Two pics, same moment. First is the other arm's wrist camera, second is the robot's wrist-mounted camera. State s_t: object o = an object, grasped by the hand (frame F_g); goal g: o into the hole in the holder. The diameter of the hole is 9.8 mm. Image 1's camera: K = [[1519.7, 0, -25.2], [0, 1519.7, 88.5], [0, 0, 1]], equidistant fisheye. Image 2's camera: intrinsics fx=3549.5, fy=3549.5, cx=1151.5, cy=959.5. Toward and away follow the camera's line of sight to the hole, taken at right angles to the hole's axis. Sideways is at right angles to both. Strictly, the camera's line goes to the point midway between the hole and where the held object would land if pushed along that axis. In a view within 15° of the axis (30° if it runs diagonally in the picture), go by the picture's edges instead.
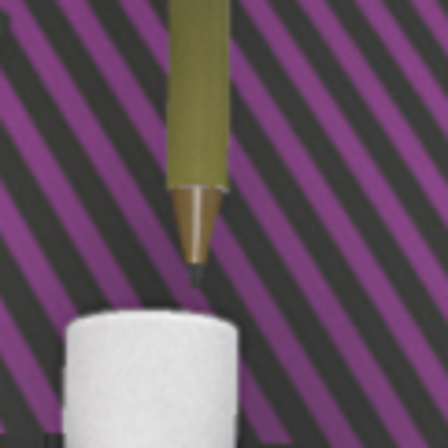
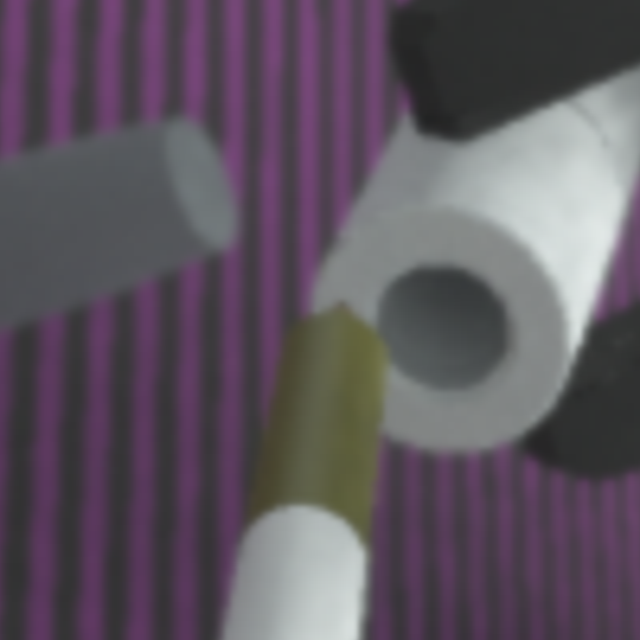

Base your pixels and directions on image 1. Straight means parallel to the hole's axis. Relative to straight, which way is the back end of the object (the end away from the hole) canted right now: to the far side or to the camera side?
Camera side

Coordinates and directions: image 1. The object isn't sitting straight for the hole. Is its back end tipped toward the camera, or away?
Toward

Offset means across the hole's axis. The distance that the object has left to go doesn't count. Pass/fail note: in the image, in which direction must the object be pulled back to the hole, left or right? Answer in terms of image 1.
Left

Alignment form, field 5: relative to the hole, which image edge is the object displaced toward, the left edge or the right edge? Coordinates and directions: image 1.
Right edge

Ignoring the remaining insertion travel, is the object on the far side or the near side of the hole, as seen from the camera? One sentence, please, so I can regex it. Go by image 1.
It is on the far side.

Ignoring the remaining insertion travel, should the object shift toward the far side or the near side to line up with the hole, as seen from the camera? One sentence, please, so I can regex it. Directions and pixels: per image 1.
It should shift toward the near side.
